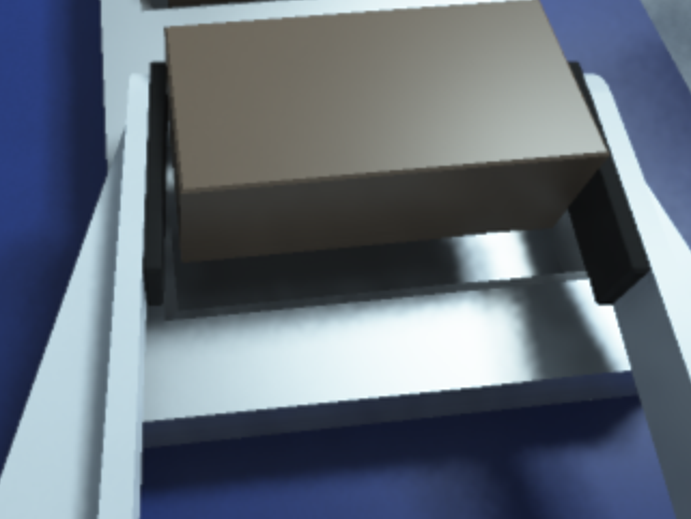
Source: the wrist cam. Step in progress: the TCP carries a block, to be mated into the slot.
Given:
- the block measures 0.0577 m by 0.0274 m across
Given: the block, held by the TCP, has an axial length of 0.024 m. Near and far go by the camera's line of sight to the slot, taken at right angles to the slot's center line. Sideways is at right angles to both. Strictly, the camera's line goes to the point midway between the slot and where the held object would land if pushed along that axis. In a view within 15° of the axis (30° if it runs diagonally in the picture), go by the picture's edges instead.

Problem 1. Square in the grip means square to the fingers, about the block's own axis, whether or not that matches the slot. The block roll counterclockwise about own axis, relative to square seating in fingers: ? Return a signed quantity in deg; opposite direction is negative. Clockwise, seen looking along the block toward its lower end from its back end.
6
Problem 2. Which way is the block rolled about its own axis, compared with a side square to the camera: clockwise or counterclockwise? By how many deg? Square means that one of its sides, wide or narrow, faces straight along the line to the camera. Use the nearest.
Counterclockwise, 27°
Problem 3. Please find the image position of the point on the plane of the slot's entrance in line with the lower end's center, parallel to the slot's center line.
[349, 168]
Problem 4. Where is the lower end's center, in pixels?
[350, 166]
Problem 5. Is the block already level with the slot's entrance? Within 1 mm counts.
Yes
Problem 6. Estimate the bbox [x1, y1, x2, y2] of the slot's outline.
[160, 75, 604, 306]
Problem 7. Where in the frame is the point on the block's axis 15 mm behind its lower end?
[364, 118]
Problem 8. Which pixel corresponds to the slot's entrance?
[368, 180]
